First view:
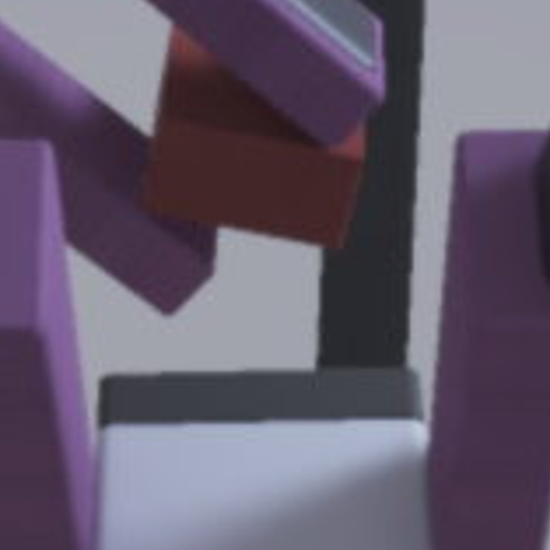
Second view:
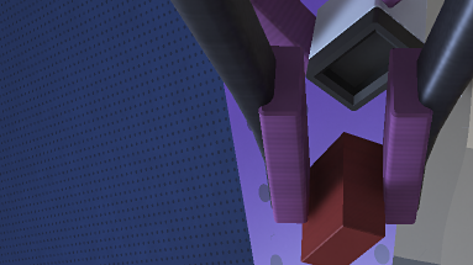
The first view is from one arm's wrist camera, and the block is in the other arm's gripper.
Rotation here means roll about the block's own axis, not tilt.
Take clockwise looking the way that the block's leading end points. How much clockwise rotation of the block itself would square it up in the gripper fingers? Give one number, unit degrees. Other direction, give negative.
-29
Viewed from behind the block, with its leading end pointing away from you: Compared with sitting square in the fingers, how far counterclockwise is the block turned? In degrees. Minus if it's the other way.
-29
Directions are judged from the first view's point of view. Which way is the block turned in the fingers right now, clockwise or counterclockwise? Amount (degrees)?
Counterclockwise, 29 degrees
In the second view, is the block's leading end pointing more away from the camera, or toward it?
Away
